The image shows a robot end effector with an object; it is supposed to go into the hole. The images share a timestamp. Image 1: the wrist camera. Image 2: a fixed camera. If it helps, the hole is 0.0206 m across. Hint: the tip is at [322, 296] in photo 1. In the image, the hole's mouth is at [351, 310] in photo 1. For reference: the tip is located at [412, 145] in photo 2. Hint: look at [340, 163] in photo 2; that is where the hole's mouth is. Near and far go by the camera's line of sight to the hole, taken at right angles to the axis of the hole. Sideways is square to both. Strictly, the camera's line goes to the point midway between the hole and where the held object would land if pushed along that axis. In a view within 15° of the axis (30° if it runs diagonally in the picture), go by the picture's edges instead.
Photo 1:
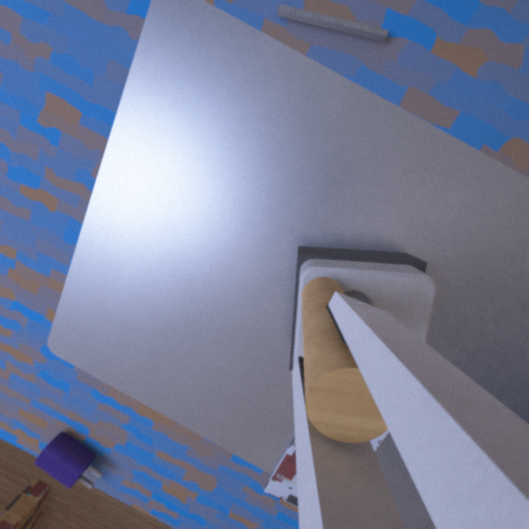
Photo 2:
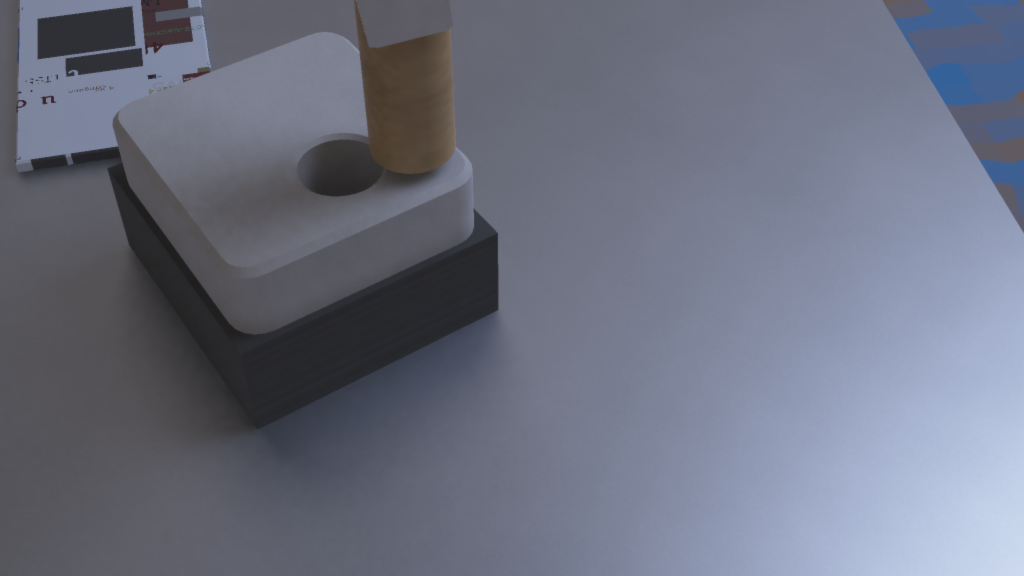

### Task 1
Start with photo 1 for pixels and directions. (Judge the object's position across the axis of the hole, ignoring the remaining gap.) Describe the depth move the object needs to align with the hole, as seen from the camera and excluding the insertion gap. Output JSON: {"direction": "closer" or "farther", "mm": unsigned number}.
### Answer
{"direction": "farther", "mm": 13.2}
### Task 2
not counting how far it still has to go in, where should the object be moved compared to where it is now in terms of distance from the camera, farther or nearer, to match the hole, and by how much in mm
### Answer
farther, 13.2 mm
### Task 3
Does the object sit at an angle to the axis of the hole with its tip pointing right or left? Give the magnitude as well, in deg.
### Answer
0 degrees
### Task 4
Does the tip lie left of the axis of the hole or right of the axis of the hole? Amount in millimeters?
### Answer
Left, 11.3 mm
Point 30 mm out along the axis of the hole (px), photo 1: [366, 341]
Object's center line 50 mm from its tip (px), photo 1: [337, 354]
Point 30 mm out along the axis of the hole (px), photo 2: [327, 59]
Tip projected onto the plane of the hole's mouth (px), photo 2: [413, 156]
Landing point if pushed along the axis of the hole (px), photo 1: [321, 293]
